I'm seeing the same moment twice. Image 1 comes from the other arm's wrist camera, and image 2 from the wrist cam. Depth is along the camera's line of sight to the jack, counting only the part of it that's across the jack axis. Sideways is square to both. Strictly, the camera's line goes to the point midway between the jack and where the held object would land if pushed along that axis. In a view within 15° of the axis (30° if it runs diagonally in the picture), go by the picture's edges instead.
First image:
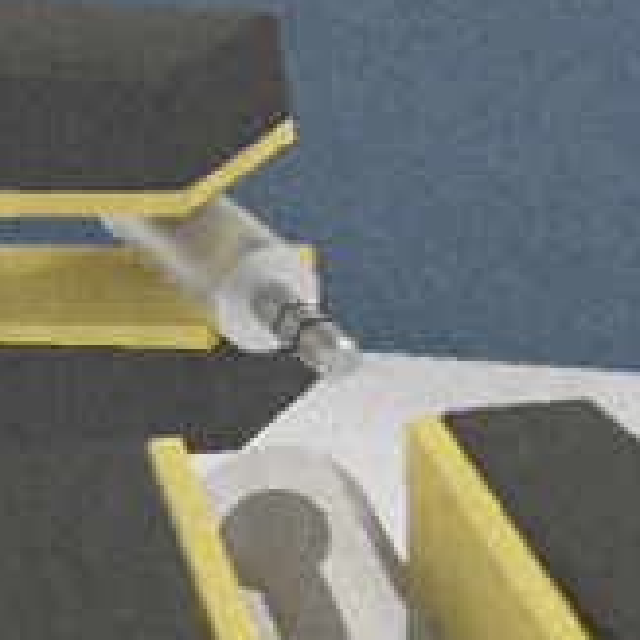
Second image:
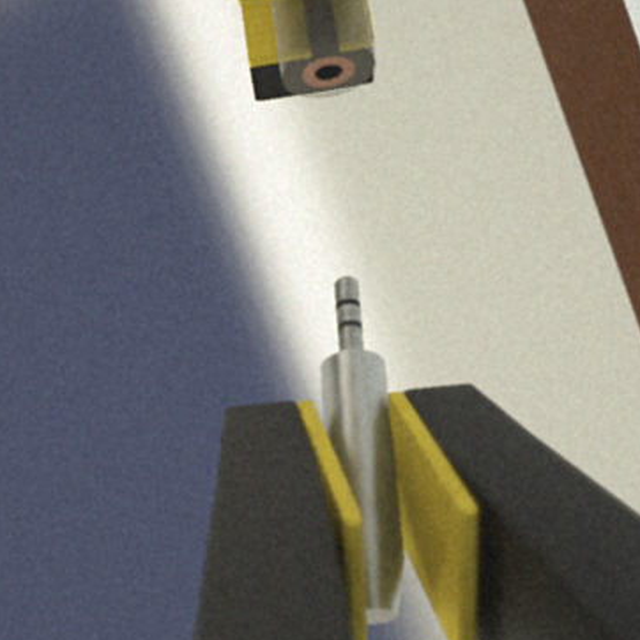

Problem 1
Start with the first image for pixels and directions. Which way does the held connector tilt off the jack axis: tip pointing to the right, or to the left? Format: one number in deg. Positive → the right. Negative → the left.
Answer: 11

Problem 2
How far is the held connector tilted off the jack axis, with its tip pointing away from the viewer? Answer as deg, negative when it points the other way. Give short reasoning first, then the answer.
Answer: Tip at (343, 363)
30 mm back along its center line: (192, 236)
If it were straight, that would be at (272, 247)
The difference has a component of 50.3 px toward the viewer
At about 11.14 px/mm, that's 50.3 / 11.14 = 4.5 mm
Its rear end leans asin(4.5 / 30) = 9° that way, so its tip points away from the viewer
=> 9

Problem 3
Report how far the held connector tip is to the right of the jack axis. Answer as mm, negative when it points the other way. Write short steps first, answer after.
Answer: Tip at (343, 363), jack at (273, 541)
Gap along the axis ≈ 27.2 mm
Pushed straight in, it lands at (429, 505)
Its miss has a component of 155.2 px to the right
Scale that way ≈ 16.0 px/mm
Offset = 155.2 / 16.0 = 9.7 mm
=> 9.7
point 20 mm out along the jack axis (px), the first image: (224, 429)
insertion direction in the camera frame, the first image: [0.04, 0.36, -0.93]
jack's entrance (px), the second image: (328, 72)
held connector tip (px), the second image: (345, 280)
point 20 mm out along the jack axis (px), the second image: (348, 201)
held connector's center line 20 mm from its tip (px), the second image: (355, 405)
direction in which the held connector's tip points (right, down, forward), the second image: [0.00, -0.87, 0.49]
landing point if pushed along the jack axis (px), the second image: (320, 111)
